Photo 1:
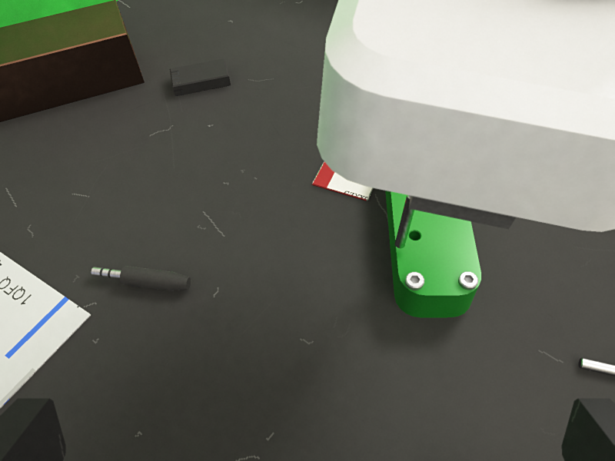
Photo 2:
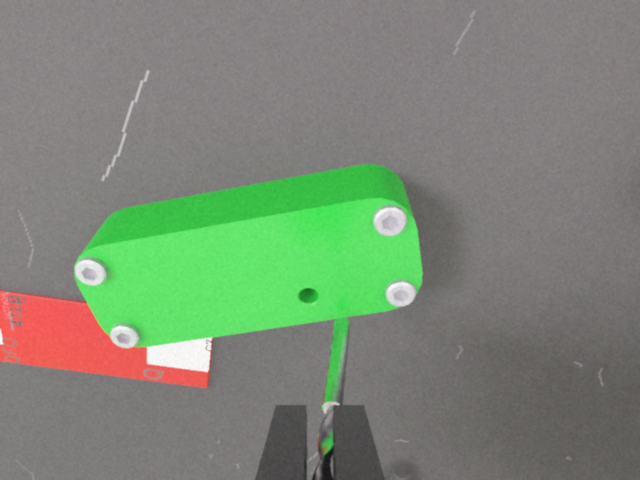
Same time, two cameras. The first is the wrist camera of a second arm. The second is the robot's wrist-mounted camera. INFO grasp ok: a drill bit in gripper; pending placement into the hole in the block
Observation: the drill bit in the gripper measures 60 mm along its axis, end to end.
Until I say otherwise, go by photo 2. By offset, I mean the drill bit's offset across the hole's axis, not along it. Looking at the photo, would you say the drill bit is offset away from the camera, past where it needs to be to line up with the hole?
Yes

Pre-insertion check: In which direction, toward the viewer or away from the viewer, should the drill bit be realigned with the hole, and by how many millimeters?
Toward the viewer, 5.3 mm

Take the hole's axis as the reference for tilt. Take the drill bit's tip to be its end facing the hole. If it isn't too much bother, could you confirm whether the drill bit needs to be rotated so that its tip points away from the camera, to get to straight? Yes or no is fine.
No

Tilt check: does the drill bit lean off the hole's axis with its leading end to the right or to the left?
Right

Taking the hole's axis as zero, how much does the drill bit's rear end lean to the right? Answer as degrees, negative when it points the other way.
-6
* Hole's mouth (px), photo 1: [414, 235]
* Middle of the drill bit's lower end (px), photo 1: [399, 245]
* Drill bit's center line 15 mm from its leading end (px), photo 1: [406, 218]
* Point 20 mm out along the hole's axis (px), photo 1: [421, 203]
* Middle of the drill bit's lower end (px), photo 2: [342, 323]
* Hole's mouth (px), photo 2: [308, 296]
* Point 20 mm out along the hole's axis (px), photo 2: [306, 359]
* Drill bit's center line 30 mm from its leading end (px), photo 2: [330, 424]
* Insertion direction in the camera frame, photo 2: [0.01, -0.52, 0.85]
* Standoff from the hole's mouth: 3.1 mm
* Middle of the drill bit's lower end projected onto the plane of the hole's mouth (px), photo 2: [341, 314]
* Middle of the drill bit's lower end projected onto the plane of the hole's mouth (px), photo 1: [398, 249]
